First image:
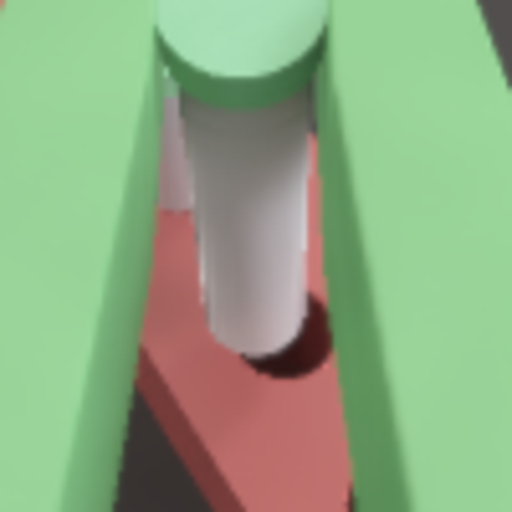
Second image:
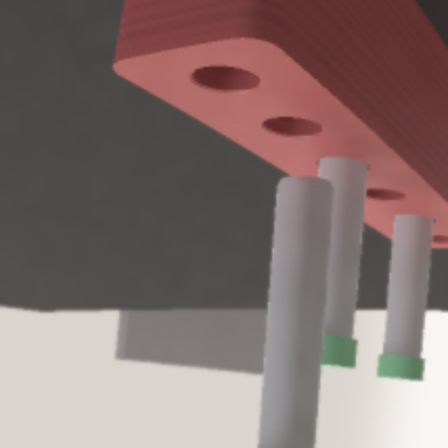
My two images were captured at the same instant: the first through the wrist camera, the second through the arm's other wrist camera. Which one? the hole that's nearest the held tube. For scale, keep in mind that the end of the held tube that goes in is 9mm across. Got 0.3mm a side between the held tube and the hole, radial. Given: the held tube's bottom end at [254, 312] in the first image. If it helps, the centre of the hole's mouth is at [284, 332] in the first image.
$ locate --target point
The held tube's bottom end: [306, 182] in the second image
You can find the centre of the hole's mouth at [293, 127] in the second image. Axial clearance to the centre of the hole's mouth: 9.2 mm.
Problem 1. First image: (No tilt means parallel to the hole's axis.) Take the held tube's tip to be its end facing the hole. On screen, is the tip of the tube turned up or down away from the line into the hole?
down

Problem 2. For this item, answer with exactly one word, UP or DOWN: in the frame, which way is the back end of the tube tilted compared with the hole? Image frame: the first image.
UP

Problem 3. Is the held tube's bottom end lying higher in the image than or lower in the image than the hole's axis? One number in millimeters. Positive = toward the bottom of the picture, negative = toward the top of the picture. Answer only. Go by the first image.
+0.4

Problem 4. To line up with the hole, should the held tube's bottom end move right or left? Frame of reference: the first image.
right

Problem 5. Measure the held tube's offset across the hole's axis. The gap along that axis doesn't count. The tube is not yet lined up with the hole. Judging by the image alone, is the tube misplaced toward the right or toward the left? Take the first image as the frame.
Toward the left

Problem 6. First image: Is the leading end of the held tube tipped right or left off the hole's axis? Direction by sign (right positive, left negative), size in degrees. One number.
+1

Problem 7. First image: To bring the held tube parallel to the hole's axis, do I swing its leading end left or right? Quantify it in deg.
left, 1 deg

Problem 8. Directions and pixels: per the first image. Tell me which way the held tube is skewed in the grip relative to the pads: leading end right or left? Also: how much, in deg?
right, 1 deg

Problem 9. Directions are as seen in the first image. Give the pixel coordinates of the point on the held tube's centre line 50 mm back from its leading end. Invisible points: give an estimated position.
[245, 107]

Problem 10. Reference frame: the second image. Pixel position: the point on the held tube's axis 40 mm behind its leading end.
[287, 431]

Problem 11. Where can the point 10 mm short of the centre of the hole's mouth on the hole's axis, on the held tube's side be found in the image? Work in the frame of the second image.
[287, 185]

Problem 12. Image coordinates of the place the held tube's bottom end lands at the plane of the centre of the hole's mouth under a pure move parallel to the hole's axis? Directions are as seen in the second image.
[311, 129]

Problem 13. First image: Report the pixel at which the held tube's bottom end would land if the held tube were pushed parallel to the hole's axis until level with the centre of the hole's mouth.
[253, 337]

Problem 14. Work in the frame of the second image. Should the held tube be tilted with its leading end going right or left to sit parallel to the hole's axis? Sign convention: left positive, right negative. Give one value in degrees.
-1

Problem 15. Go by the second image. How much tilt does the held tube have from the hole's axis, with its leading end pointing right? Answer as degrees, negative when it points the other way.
-1
